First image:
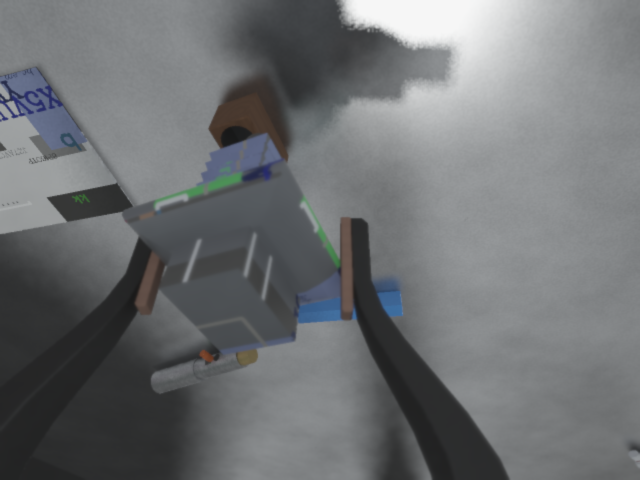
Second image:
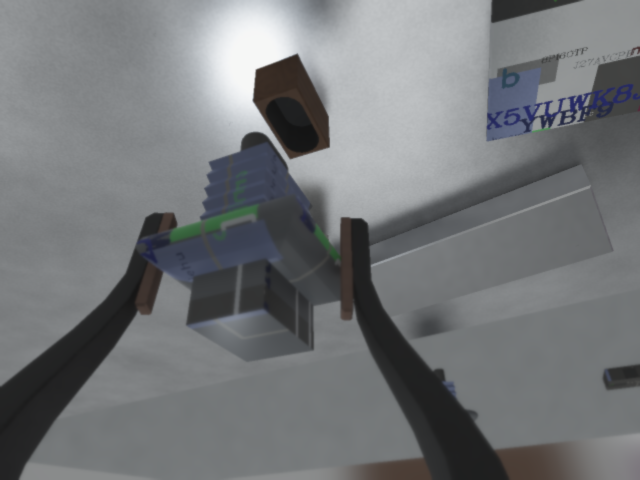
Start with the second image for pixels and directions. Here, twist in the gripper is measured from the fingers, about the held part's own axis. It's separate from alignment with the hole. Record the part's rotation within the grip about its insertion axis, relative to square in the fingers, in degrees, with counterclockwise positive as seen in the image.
+24°
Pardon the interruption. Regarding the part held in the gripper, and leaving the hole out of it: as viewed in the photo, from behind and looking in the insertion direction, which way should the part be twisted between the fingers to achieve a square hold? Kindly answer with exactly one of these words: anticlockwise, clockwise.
clockwise
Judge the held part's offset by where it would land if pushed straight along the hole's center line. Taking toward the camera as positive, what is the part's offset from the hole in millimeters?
-4 mm
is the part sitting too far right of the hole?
no
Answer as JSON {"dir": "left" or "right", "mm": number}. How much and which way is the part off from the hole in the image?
{"dir": "left", "mm": 7}
